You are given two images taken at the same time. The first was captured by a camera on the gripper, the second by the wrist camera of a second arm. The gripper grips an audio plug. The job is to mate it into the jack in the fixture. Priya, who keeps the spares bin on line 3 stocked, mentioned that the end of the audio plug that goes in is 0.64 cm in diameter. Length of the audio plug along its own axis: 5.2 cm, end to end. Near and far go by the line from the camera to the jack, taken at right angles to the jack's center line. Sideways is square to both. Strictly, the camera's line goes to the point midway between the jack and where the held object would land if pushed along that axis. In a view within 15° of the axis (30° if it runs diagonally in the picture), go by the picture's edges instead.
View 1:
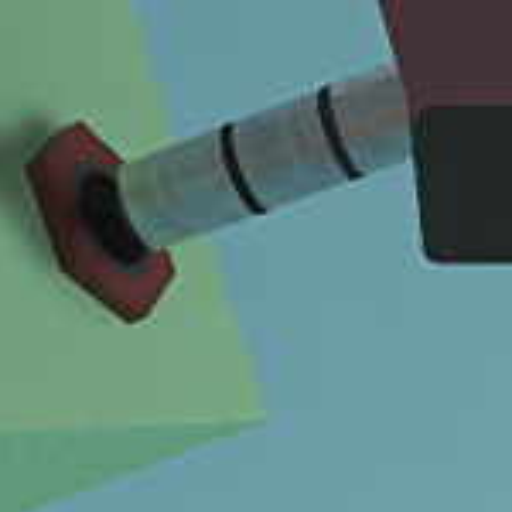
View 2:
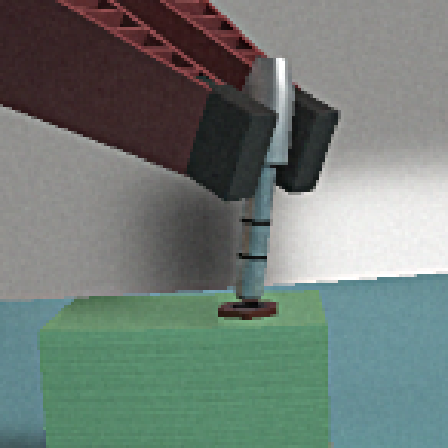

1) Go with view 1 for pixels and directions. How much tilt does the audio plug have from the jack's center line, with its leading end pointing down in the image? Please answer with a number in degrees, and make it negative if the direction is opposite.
-3.3

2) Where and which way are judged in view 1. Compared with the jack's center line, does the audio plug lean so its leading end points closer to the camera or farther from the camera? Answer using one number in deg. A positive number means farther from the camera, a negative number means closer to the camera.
-7.3

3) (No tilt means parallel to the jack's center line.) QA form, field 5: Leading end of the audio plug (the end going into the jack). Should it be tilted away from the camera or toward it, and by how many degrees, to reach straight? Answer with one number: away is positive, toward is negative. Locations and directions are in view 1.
7.3°
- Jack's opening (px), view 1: [113, 219]
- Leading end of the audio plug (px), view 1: [131, 211]
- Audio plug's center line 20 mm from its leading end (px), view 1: [382, 118]
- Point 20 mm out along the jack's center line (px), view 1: [346, 114]
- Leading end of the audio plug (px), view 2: [248, 298]
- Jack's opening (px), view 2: [248, 305]
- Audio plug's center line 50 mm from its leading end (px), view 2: [271, 67]
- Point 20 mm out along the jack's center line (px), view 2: [244, 213]
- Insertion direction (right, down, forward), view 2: [0.04, 1.00, 0.04]
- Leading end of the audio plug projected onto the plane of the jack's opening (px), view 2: [248, 305]
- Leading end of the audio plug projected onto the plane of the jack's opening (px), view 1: [113, 219]
